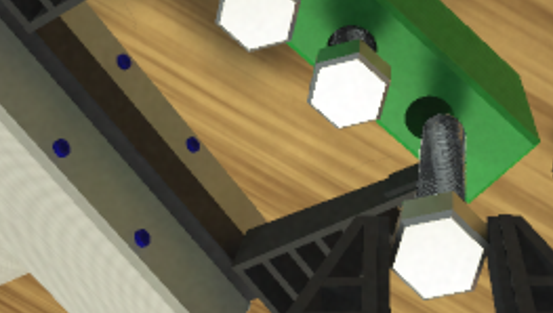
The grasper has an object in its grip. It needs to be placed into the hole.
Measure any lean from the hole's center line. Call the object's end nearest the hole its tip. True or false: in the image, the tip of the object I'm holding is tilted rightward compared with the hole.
True

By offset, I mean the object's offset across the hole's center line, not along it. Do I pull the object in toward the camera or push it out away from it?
Pull it in toward the camera, 1.5 mm.

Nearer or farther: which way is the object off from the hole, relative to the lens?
Farther

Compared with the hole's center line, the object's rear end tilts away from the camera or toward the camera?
toward

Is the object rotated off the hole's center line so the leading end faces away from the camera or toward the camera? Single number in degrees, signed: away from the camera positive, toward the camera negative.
7

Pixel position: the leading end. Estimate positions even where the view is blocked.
(443, 133)

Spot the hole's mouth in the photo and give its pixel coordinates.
(429, 118)

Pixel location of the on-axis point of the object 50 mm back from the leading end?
(439, 230)

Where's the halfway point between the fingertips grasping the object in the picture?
(437, 235)

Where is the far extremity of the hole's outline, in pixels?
(431, 140)

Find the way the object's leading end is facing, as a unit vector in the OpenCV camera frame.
[0.09, -0.26, 0.96]

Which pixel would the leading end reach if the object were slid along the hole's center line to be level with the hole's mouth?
(442, 122)

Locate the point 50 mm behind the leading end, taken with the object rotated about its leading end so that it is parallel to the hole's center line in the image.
(459, 258)
